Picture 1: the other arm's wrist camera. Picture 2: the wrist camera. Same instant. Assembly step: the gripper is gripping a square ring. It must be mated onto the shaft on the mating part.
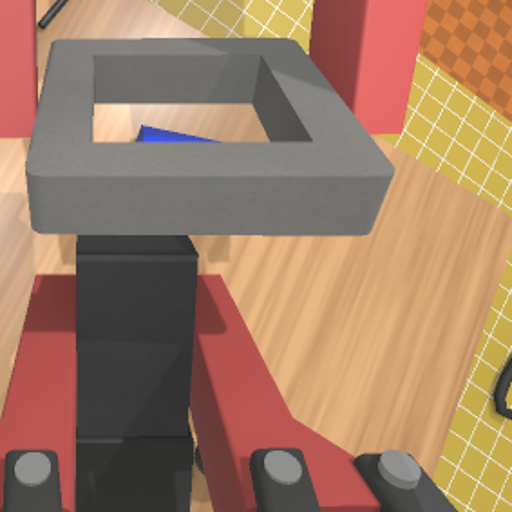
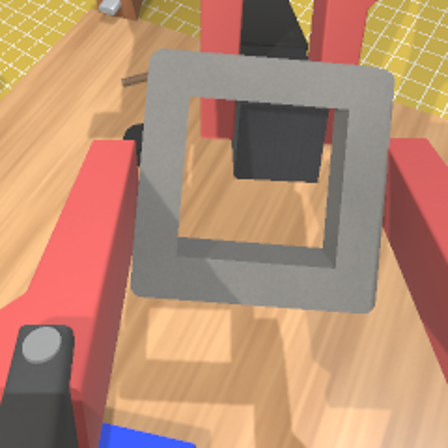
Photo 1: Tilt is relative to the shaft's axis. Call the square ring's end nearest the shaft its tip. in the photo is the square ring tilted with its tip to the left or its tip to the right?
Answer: left
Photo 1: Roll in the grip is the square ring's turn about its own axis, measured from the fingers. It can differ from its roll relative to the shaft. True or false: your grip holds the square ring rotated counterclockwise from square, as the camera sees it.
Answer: False
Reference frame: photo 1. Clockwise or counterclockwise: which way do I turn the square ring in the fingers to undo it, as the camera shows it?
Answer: counterclockwise
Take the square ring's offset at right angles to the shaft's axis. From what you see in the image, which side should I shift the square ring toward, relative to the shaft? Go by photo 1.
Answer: The left
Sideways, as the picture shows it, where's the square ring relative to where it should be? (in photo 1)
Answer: Too far right
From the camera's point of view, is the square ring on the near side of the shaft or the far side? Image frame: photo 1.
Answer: The near side.
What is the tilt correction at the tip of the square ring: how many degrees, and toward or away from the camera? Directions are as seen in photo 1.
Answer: 21° toward the camera
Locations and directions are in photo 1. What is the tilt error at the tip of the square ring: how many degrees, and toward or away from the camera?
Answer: 21° away from the camera
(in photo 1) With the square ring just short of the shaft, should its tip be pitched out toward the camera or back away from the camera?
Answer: Out toward the camera
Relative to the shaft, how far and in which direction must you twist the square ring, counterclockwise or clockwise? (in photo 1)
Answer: Twist it 2° counterclockwise.
